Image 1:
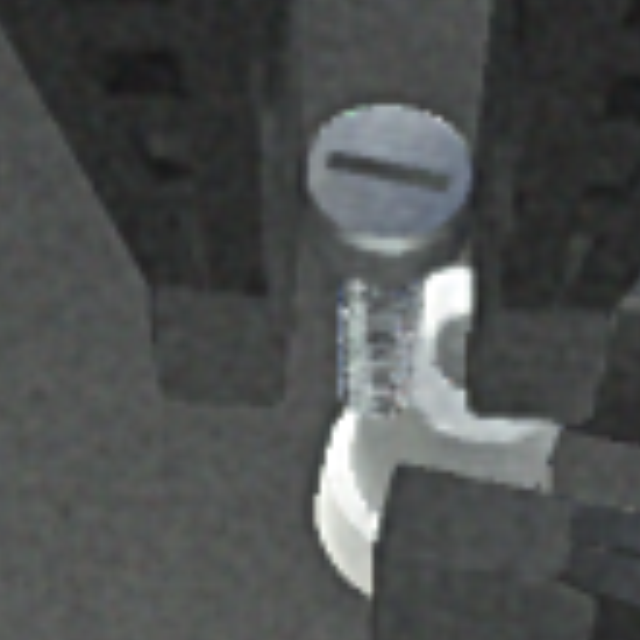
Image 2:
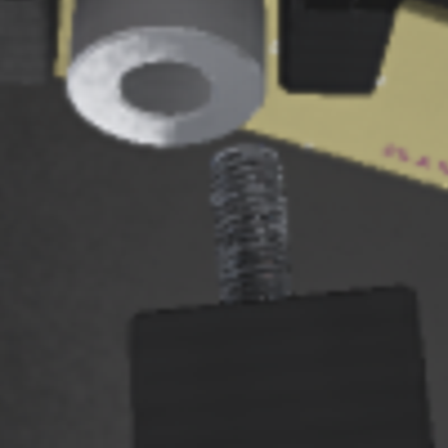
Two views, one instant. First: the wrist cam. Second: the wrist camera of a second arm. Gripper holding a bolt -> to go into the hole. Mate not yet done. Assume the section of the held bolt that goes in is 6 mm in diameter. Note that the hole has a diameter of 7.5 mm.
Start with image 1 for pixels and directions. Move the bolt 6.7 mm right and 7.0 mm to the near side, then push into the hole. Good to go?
No. That move goes the wrong way. Tilt the bolt's tail end 5.8 degrees right and 5.0 degrees to the far side, pivoting on its leading end. Shift the bolt 6.7 mm right and 7.0 mm to the far side. Then push it straight in.
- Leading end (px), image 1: (376, 386)
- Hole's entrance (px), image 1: (481, 350)
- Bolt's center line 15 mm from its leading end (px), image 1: (382, 279)
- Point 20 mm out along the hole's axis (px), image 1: (536, 193)
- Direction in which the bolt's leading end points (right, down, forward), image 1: [-0.02, 0.31, 0.95]
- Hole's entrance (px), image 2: (166, 92)
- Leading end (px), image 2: (245, 160)
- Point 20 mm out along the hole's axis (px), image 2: (158, 313)
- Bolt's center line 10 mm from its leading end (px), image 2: (254, 270)
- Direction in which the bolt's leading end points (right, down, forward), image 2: [-0.04, -0.94, 0.33]
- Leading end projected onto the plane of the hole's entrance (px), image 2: (245, 144)
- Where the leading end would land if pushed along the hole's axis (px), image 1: (373, 397)
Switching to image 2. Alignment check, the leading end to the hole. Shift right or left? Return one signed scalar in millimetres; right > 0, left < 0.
-6.5
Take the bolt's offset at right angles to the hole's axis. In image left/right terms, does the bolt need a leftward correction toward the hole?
Yes
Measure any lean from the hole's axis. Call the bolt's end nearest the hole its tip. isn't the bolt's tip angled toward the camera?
yes
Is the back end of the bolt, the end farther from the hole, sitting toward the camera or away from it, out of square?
Away from it
